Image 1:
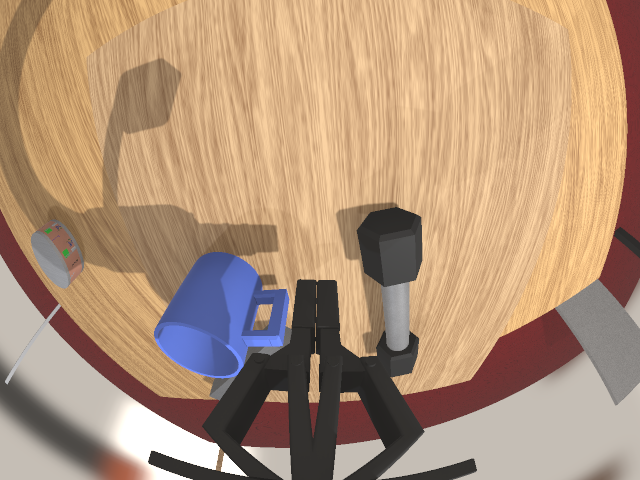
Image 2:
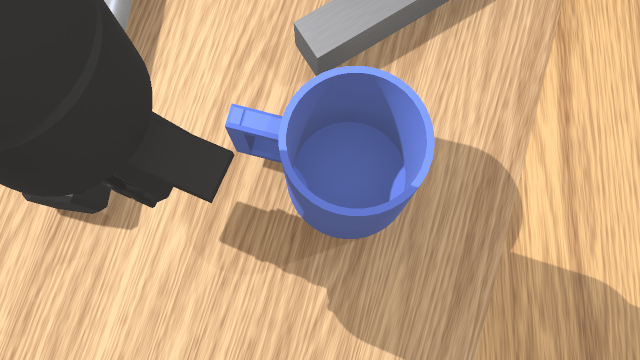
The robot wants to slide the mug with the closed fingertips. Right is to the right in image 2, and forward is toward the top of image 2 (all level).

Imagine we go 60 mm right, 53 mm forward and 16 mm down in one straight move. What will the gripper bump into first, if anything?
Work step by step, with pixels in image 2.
Path of the gripper's tip: [144, 177] to [274, 83]
Height above the table: 66 mm to 51 mm
After 33 mm, a finger hits the mug at [225, 122].
Answer: The mug
